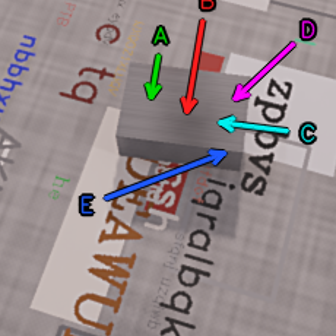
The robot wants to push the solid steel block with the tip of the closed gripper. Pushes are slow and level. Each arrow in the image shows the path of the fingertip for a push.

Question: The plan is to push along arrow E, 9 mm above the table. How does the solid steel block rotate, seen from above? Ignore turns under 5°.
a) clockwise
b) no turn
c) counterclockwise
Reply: c
